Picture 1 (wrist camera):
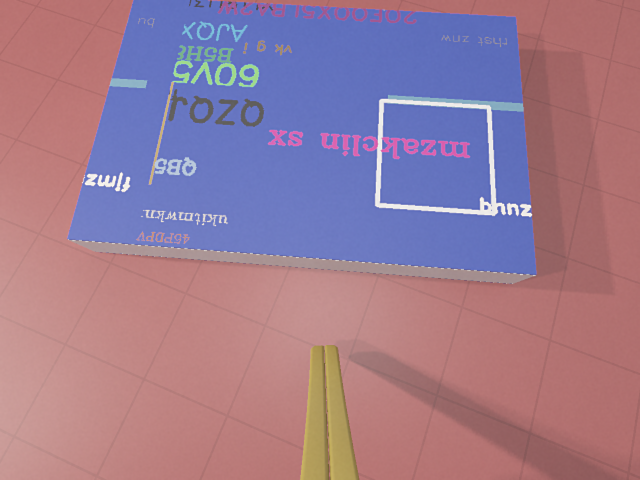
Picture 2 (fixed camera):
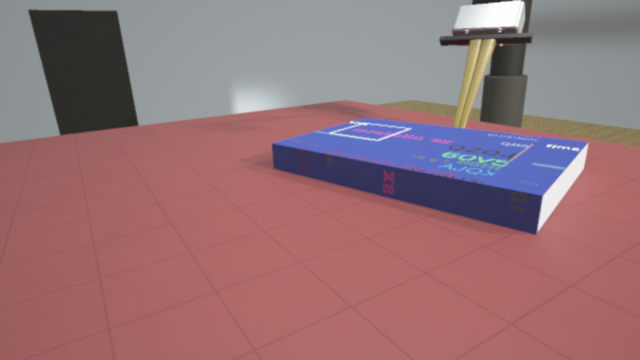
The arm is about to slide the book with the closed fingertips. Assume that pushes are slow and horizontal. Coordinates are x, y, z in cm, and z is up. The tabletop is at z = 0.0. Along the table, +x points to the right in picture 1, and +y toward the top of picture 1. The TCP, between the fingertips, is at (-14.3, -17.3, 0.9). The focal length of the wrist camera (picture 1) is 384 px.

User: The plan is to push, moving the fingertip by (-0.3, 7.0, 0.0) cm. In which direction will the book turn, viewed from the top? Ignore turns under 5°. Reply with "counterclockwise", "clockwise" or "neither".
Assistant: neither
